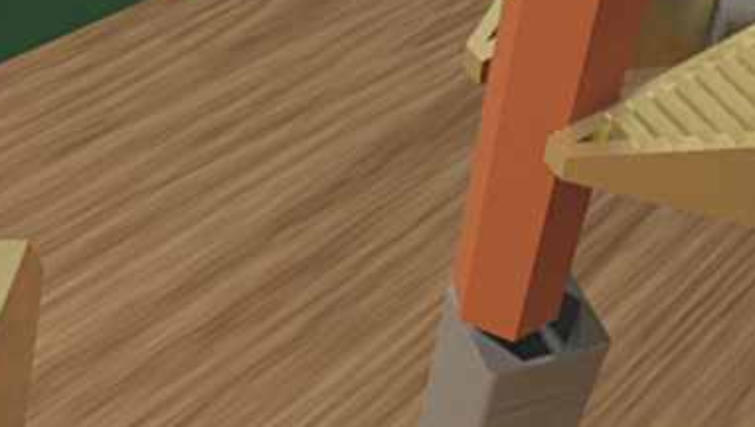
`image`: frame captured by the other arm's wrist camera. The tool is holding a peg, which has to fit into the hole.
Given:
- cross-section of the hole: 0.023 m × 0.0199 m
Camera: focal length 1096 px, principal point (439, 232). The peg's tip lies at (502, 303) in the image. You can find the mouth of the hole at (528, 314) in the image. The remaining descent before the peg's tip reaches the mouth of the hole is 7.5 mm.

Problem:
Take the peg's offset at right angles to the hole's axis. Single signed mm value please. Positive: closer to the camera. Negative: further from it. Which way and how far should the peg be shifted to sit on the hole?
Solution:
-6

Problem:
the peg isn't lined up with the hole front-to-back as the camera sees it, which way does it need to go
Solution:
back, away from the camera

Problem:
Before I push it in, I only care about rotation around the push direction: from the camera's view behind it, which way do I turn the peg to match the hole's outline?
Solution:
Clockwise

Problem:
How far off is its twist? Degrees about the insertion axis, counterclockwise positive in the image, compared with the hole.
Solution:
+15

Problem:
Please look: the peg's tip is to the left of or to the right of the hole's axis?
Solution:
Left

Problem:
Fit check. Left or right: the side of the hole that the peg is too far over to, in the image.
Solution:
Left

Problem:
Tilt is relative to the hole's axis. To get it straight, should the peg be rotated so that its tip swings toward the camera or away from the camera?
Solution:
Away from the camera

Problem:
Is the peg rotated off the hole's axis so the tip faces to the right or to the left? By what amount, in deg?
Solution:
Right, 1°

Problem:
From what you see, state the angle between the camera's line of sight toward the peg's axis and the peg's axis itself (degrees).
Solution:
43°

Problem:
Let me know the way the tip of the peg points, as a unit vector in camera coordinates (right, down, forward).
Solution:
[-0.11, 0.72, 0.69]

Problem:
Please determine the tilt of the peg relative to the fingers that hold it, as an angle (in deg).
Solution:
86°

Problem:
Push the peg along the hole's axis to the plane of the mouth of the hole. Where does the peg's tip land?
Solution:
(495, 329)

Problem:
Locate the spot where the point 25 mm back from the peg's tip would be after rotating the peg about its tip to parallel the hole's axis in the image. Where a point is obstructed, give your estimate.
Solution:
(528, 205)
